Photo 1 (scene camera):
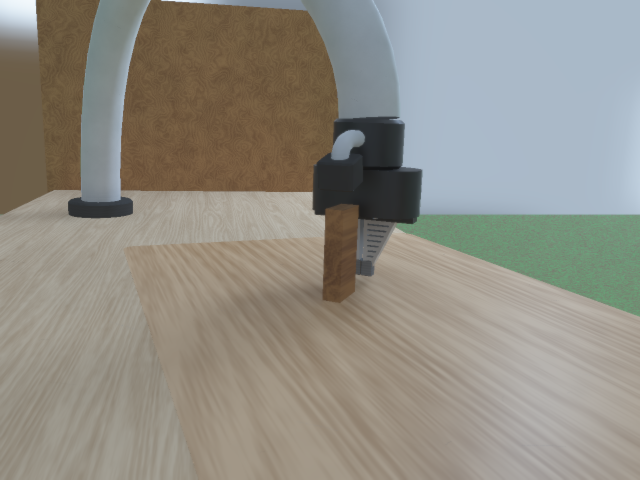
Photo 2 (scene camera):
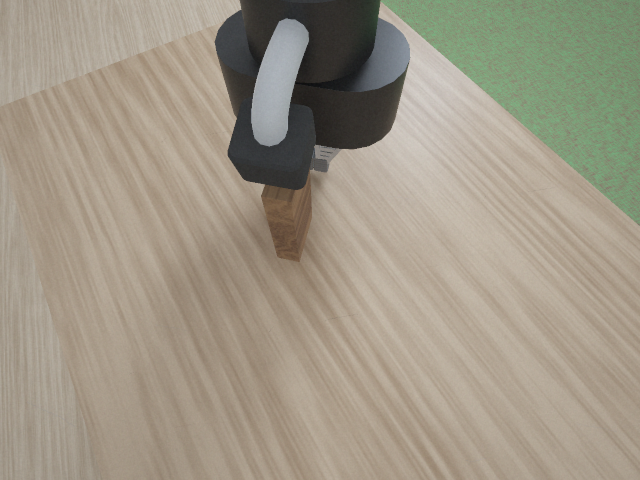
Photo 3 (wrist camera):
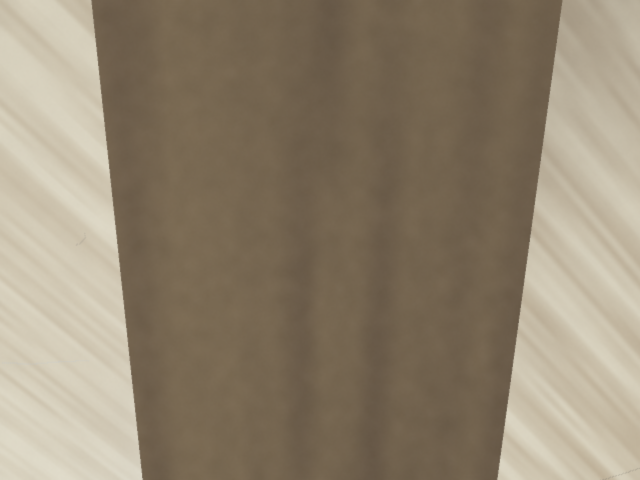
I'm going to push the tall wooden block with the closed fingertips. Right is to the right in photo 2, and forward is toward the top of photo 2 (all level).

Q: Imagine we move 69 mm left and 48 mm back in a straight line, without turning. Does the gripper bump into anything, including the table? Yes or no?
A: Yes
